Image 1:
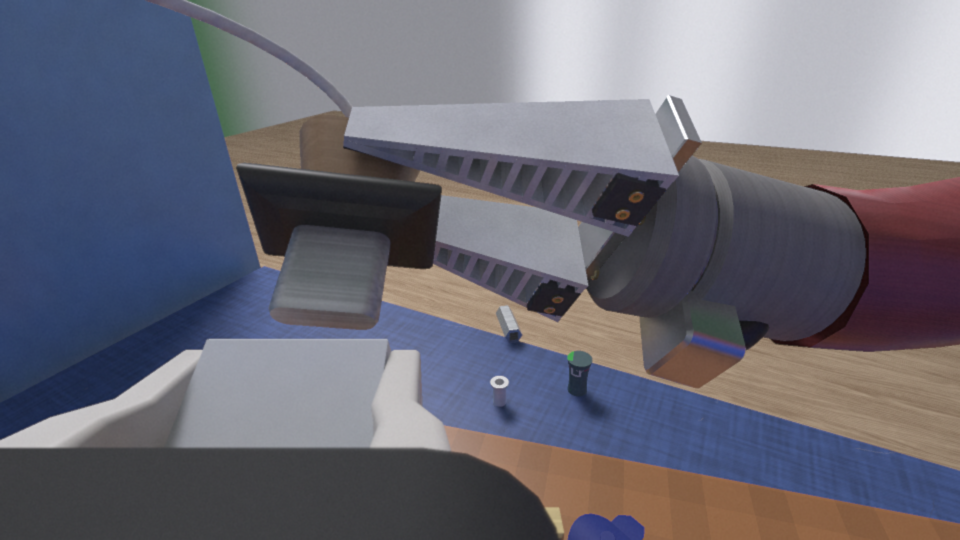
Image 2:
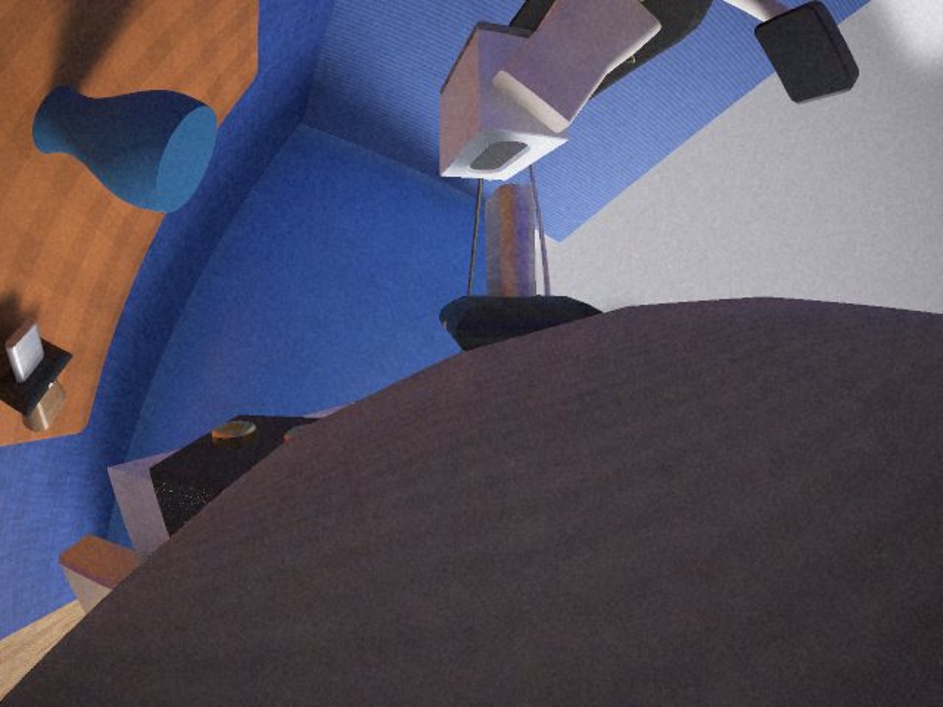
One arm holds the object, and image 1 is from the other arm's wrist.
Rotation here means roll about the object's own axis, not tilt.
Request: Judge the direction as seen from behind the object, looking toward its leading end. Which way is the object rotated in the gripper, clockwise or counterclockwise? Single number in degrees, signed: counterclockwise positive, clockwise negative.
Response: -8
